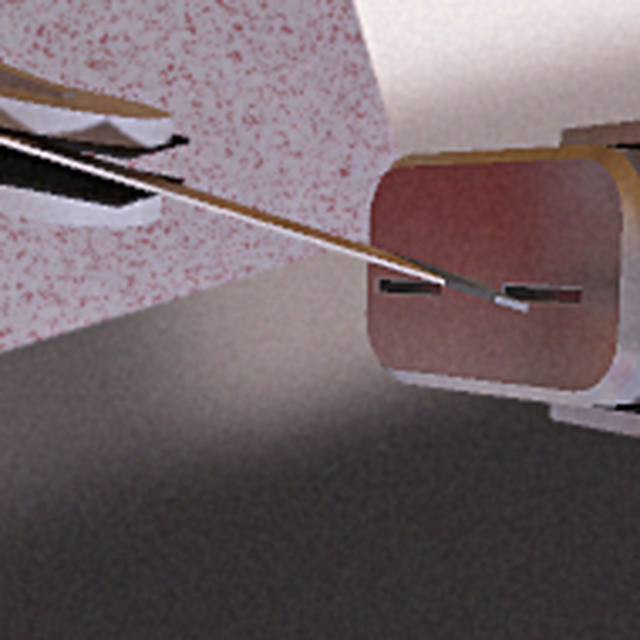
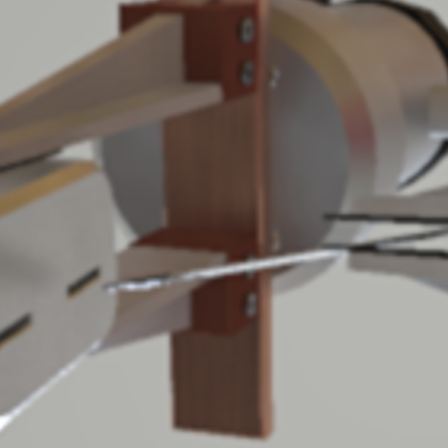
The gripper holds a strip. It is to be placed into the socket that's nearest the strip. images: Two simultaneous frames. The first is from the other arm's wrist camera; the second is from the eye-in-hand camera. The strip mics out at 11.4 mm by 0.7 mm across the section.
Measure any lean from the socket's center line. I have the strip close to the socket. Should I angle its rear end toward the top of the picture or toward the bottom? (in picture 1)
Bottom
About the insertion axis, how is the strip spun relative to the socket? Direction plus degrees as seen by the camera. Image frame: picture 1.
CW 14°
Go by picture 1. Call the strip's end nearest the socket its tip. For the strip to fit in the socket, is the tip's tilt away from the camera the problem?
No
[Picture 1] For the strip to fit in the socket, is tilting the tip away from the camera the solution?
Yes
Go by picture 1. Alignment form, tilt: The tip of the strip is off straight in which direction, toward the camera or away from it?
The tip is off straight by 7° toward the camera.
